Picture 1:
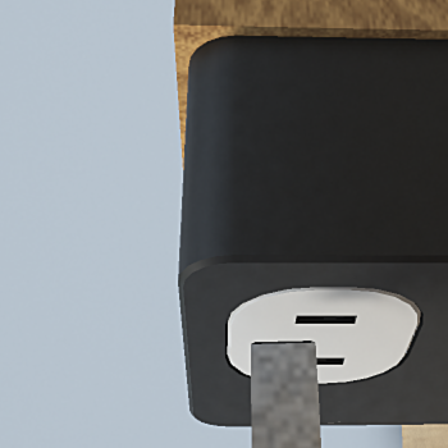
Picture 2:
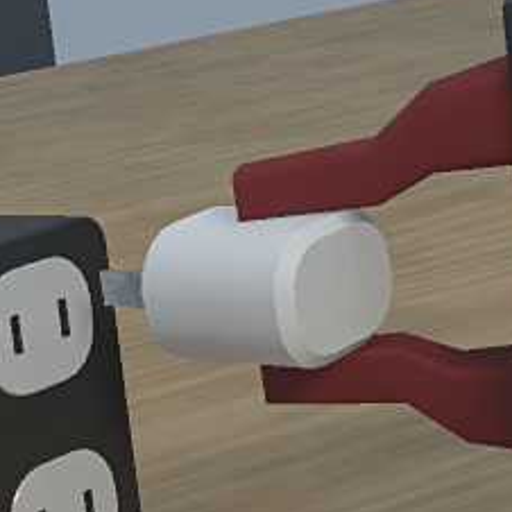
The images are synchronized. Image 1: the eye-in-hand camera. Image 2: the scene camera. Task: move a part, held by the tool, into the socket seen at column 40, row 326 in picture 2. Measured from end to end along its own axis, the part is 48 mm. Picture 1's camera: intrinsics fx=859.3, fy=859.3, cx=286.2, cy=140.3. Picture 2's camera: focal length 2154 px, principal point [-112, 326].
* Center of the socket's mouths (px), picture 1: [321, 341]
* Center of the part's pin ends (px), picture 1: [282, 366]
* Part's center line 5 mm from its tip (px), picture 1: [283, 414]
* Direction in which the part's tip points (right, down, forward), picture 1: [-0.03, -0.81, 0.58]
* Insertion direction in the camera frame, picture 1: [-0.03, -0.80, 0.59]
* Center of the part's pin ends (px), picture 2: [126, 277]
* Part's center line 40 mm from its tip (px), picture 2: [306, 286]
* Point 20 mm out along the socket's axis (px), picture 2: [124, 331]
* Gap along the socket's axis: 9.0 mm
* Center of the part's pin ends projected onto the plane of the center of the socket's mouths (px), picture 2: [88, 276]
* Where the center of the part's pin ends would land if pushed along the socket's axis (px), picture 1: [280, 288]
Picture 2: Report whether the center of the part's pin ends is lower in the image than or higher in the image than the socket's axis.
Higher
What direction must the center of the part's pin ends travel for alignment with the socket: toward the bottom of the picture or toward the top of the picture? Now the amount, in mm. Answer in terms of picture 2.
Down, 9.5 mm
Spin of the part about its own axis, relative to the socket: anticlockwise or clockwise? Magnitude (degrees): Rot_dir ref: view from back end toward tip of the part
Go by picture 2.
Anticlockwise, 3 degrees
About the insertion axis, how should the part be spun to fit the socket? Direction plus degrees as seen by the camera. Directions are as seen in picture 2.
CW 3°
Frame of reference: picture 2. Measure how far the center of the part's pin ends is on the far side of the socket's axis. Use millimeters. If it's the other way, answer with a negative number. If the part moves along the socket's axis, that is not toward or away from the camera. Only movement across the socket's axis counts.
12.4
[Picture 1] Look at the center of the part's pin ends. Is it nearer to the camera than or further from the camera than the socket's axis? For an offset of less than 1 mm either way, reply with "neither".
Nearer
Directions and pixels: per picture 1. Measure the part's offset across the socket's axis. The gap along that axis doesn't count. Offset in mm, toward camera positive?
14.9 mm
